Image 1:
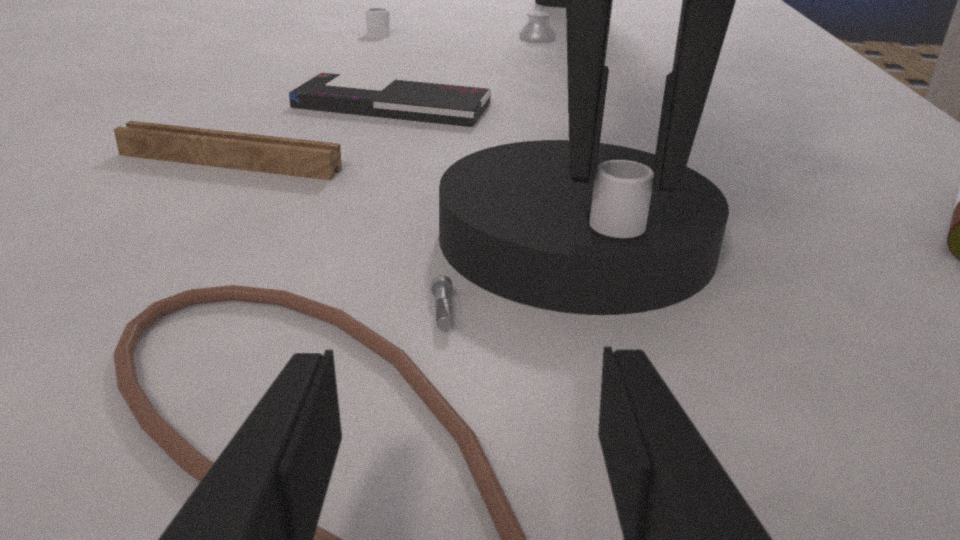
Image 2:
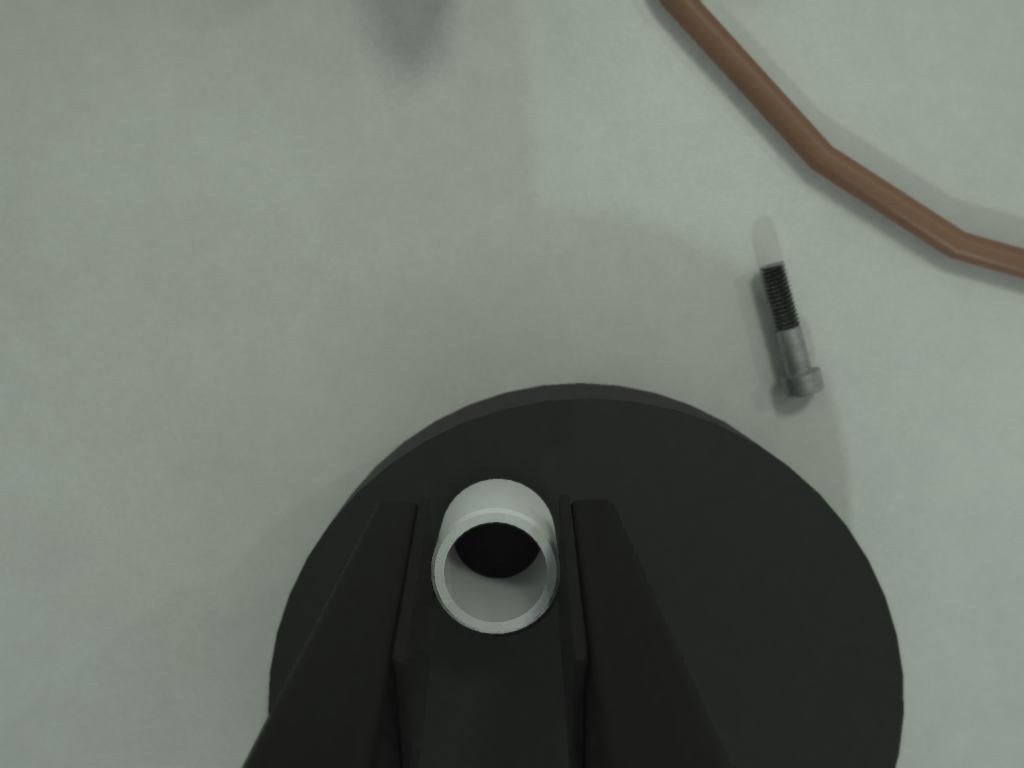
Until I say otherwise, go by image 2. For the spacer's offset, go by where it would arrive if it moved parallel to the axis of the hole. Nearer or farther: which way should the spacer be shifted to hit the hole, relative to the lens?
Farther
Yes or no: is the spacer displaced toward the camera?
Yes
